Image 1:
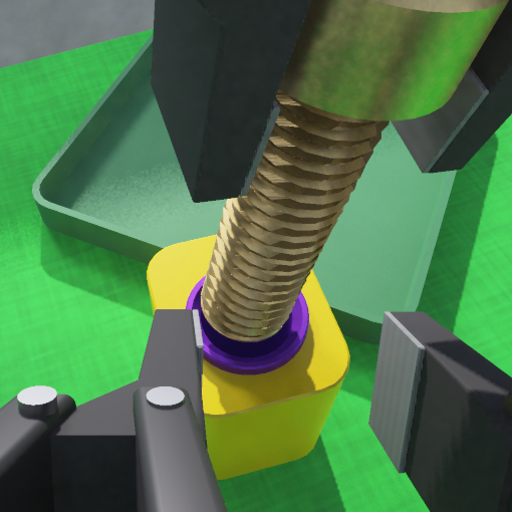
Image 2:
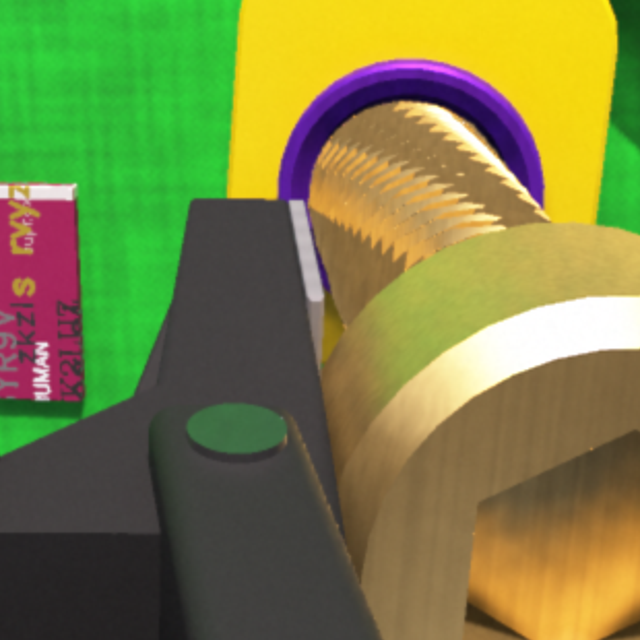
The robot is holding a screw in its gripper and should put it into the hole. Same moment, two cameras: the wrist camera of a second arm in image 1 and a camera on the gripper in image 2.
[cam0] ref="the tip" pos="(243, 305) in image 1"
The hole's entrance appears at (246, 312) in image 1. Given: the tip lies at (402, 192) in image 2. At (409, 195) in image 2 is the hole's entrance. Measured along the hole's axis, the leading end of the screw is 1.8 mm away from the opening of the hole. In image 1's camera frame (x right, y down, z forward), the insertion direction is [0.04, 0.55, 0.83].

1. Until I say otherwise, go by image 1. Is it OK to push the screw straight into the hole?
Not yet. Swing the screw's tail end 10 degrees to the left and 4 degrees toward the viewer, pivoting on its tip. Shift the screw 1 mm to the right. Then guide it straight in.
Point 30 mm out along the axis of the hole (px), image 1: (254, 226)
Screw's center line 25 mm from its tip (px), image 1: (272, 231)
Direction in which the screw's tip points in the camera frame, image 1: [-0.14, 0.58, 0.80]
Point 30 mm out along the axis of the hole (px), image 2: (395, 285)
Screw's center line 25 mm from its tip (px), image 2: (443, 269)
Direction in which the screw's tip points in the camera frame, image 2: [-0.04, -0.23, 0.97]
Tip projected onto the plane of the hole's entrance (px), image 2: (403, 187)
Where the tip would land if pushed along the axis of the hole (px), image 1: (242, 309)
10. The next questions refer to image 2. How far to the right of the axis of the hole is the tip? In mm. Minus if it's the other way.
-1
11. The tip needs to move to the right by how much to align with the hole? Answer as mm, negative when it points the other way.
+1
